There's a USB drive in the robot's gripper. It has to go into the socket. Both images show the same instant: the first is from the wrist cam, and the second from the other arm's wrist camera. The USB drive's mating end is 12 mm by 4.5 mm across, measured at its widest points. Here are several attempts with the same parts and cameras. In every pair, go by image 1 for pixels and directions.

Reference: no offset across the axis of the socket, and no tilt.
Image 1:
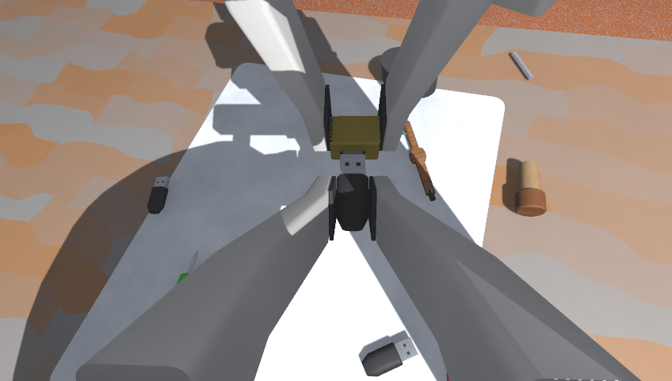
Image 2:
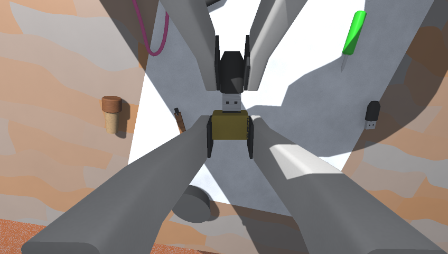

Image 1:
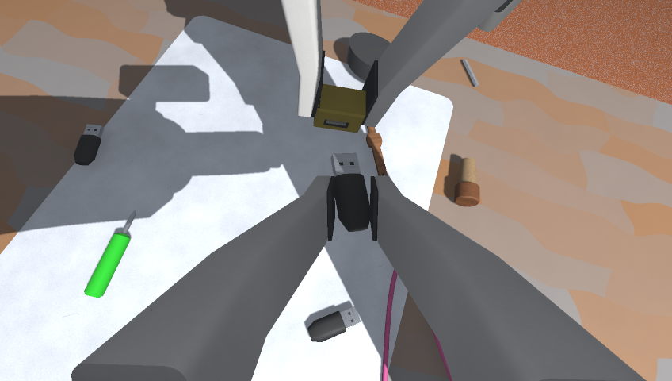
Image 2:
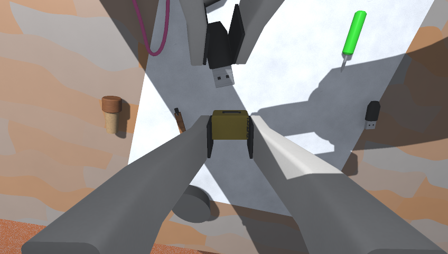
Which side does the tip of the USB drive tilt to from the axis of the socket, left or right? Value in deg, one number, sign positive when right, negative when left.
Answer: -11
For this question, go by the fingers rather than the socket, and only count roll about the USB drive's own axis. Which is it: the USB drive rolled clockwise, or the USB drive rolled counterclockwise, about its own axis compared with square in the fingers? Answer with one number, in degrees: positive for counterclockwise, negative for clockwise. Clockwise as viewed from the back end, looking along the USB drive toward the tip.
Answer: -16
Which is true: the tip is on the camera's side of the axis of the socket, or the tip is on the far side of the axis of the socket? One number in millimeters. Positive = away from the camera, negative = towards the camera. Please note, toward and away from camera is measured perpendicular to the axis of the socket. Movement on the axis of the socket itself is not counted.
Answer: 1
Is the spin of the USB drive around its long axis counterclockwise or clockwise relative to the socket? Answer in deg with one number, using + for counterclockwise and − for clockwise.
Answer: -1

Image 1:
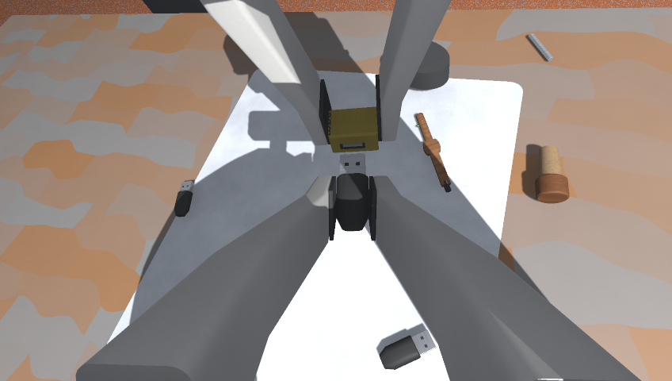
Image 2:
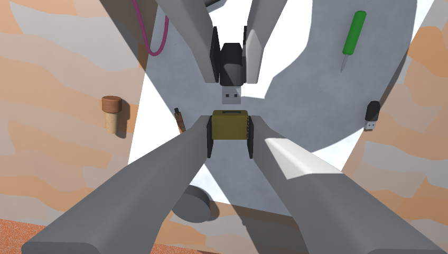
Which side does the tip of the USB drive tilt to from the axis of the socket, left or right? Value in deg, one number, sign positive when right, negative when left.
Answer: 0
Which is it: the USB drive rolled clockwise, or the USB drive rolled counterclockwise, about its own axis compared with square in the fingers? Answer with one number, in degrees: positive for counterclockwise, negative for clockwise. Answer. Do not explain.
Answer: 6
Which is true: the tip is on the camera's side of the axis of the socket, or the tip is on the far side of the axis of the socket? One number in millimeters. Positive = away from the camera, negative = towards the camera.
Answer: 0
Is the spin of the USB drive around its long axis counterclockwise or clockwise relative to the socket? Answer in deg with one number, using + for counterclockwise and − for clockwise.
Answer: 0

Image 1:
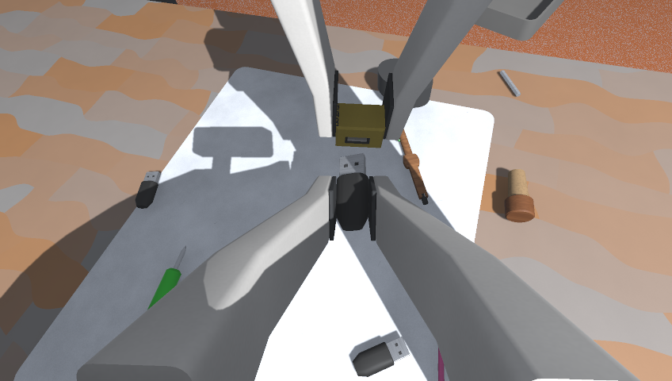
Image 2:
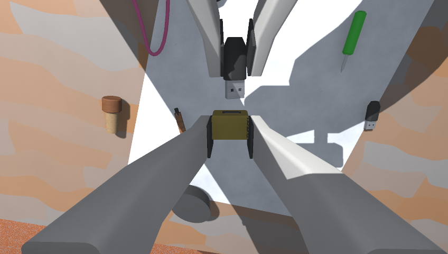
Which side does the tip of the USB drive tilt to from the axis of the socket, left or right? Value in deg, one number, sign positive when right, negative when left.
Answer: -1
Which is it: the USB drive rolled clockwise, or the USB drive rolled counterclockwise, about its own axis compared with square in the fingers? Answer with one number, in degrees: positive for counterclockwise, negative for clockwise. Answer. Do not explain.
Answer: 16
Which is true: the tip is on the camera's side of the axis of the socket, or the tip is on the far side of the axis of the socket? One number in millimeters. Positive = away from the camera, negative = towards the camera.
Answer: 2
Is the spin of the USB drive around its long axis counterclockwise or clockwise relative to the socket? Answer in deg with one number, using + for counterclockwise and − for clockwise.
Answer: 20

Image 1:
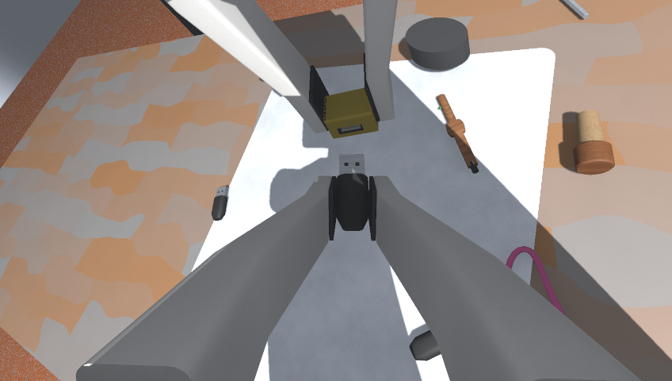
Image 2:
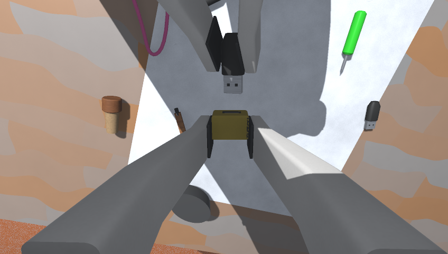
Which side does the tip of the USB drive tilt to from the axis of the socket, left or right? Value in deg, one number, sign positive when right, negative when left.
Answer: -1
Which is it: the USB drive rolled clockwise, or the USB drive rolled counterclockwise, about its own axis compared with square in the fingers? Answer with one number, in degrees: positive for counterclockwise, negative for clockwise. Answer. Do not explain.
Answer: 0
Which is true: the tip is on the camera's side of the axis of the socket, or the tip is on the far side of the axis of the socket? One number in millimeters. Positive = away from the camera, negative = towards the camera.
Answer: 6
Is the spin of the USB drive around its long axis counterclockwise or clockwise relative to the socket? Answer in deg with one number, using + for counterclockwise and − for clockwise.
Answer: -16

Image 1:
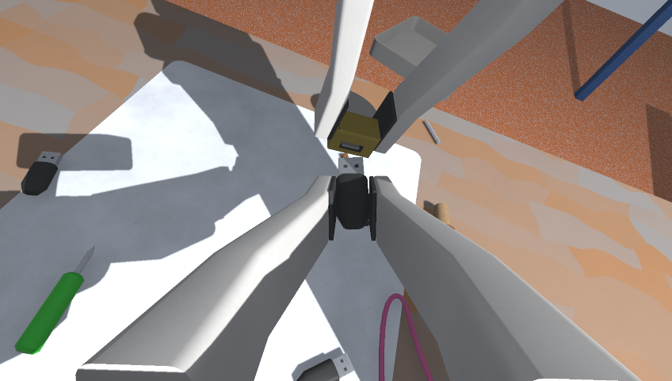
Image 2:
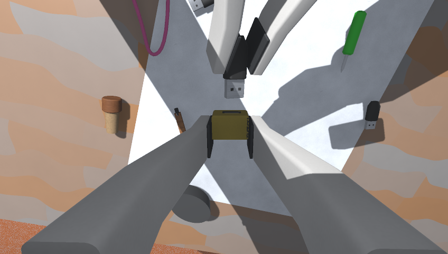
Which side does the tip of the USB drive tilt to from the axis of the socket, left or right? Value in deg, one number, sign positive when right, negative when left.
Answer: 2
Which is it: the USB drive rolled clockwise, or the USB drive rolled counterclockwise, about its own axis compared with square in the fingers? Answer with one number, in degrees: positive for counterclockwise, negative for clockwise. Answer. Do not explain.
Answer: 0
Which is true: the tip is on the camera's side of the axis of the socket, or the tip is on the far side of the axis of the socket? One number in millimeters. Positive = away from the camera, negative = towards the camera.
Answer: -1
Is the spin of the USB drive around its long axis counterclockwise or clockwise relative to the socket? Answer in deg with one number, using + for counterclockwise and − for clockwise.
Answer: 24
